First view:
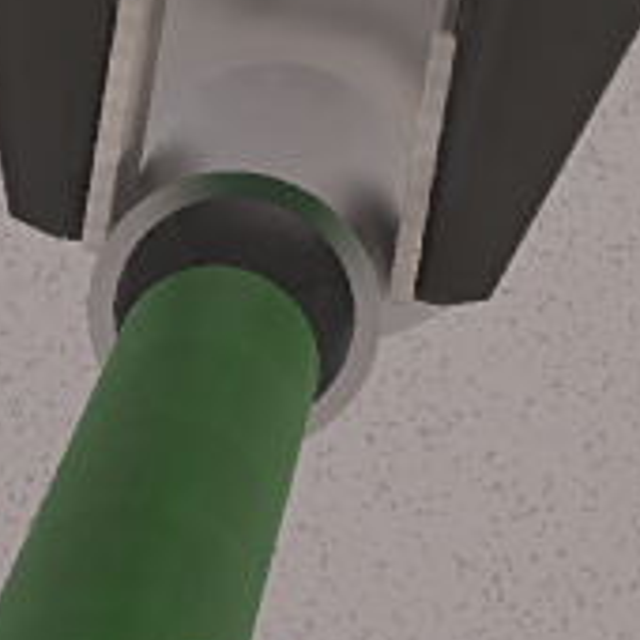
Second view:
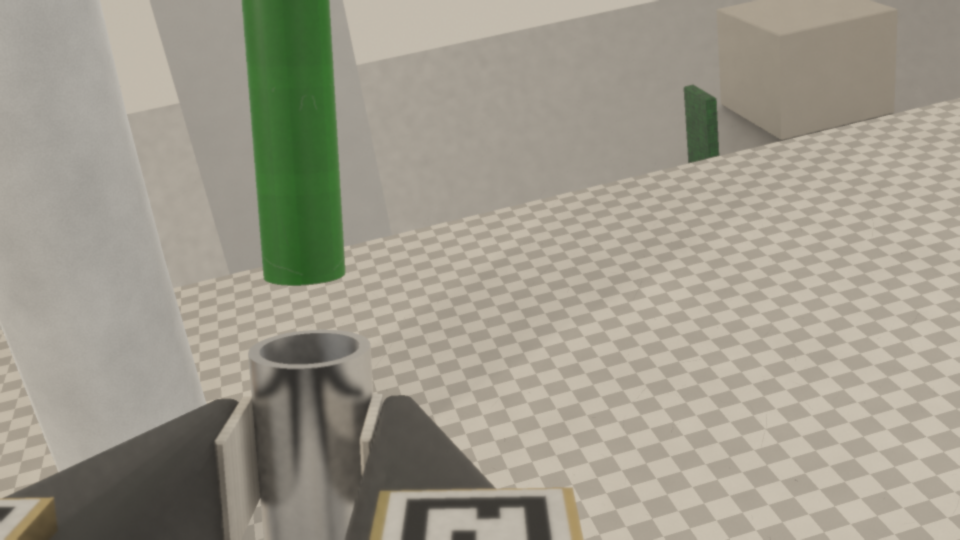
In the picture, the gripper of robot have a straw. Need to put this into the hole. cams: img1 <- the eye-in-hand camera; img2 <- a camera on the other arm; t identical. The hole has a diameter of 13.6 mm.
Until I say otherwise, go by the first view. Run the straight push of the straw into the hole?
Yes. It's lined up and straight, so guide it straight in.
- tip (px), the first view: (216, 364)
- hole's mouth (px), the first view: (234, 314)
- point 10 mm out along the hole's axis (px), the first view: (217, 362)
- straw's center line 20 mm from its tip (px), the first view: (177, 476)
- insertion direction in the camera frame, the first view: [0.00, -0.22, 0.98]
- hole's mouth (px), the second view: (309, 348)
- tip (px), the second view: (304, 275)
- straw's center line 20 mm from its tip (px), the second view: (294, 126)
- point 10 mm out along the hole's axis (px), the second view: (304, 277)
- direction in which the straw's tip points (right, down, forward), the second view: [0.02, 0.97, 0.25]
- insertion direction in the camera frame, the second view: [0.02, 0.97, 0.25]
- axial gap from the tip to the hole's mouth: 10.3 mm
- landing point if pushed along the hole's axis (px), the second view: (309, 348)
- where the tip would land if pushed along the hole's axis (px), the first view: (234, 314)
